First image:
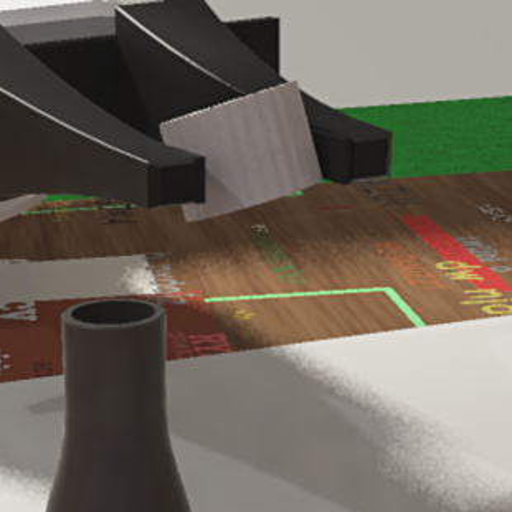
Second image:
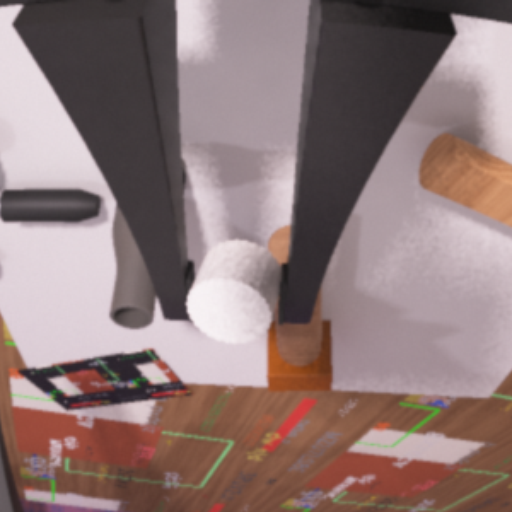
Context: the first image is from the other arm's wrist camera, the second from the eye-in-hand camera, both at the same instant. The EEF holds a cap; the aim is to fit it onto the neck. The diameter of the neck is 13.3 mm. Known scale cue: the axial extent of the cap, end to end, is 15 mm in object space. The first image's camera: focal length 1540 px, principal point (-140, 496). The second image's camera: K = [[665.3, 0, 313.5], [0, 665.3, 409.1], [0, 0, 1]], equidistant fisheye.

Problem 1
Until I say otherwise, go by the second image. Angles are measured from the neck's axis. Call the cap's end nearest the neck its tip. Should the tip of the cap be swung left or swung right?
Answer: It should be swung left.

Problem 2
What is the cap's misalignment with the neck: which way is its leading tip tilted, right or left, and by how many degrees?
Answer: Right, 12 degrees

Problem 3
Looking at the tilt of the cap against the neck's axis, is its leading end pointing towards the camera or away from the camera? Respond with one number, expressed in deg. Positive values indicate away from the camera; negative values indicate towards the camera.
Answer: +13

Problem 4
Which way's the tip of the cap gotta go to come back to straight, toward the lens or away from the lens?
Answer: Toward

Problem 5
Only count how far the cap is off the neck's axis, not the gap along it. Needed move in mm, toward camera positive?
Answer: -33.8 mm

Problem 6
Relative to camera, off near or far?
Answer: Near

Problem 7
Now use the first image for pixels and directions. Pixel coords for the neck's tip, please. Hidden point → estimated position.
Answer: (113, 312)

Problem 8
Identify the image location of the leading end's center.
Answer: (253, 200)

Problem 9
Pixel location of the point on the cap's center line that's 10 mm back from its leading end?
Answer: (235, 134)

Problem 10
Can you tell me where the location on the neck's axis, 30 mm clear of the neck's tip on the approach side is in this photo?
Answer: (108, 73)

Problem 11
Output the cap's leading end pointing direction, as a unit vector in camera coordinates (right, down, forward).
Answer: [0.31, 0.94, 0.17]

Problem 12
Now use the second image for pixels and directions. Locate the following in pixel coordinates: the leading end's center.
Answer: (242, 273)

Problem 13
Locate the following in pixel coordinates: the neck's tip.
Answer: (131, 317)

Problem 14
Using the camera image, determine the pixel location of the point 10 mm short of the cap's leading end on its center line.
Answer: (233, 298)

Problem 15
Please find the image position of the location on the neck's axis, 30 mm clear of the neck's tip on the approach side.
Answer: (119, 411)

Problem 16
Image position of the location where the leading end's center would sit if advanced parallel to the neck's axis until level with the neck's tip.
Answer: (243, 257)

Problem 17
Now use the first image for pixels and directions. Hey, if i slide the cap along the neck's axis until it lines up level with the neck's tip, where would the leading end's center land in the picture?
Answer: (253, 232)
